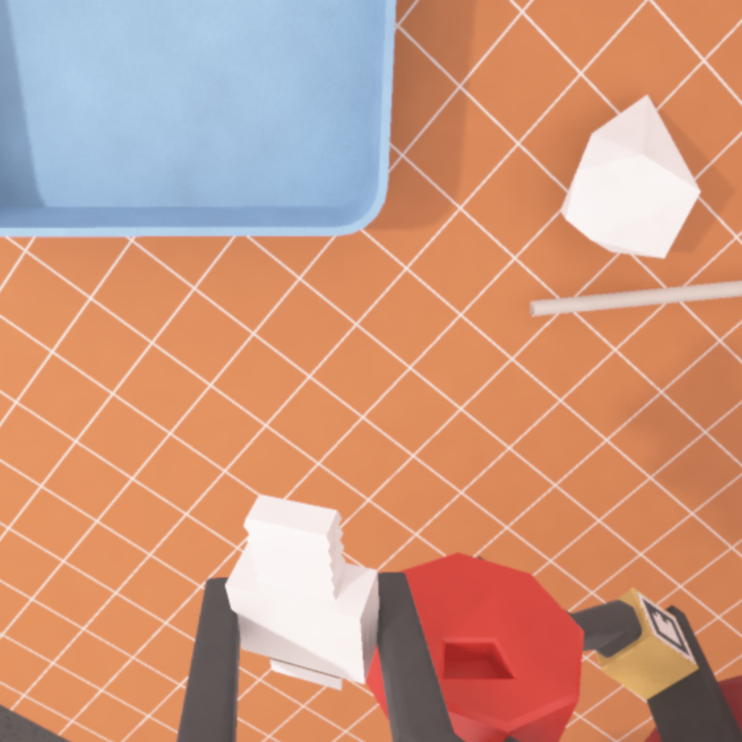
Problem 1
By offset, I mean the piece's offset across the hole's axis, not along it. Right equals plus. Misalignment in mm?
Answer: -26.6 mm
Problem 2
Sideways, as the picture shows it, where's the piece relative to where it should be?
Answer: Too far left
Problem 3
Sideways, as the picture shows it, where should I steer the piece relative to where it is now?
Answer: Further right
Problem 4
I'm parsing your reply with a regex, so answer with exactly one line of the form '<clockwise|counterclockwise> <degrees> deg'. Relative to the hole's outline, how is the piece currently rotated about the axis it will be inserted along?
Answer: clockwise 23 deg
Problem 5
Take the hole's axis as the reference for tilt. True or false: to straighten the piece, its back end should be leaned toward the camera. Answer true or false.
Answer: false
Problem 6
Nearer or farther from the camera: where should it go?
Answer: farther
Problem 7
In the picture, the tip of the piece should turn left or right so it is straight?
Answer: left
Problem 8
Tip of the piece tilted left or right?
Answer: Right
